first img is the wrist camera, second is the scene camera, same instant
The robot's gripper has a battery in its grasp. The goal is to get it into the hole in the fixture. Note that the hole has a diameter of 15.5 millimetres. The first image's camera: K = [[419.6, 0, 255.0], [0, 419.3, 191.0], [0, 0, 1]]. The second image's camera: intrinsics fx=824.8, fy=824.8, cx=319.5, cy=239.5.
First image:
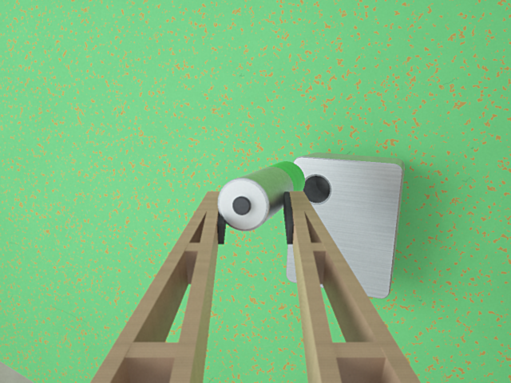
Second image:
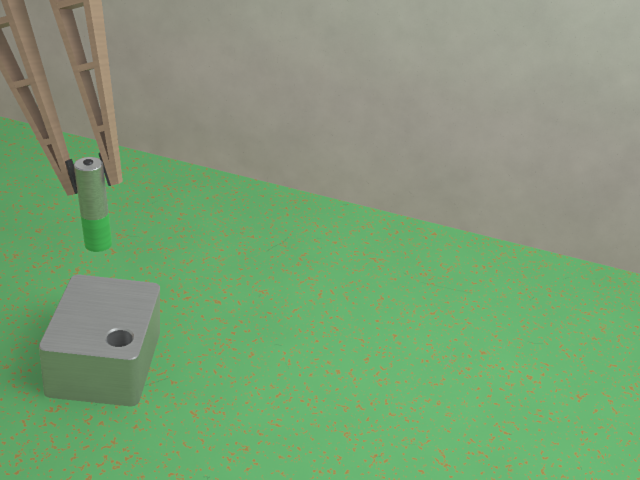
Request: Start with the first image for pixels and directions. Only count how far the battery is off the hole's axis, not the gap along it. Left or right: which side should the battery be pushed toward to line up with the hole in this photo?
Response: left
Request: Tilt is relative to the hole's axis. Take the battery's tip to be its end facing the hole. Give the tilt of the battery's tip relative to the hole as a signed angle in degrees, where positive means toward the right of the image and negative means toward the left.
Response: -4°
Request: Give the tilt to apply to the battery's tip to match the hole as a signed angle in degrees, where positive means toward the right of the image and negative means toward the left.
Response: +4°
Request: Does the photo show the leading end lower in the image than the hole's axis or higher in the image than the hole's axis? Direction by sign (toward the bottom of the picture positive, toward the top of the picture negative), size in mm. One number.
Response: -15.2
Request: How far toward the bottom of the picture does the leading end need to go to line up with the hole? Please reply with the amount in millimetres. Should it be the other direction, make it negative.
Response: +15.2
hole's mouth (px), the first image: [315, 189]
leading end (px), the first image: [286, 180]
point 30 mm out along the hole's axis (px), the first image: [302, 198]
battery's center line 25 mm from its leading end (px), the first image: [268, 190]
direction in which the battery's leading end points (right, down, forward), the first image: [0.30, -0.16, 0.94]
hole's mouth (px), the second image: [119, 337]
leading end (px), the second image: [98, 244]
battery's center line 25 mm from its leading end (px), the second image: [93, 205]
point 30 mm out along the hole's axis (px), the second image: [118, 298]
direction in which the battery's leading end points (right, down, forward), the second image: [-0.05, 0.83, 0.56]
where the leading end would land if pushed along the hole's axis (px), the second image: [103, 353]
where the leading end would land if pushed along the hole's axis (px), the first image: [328, 162]
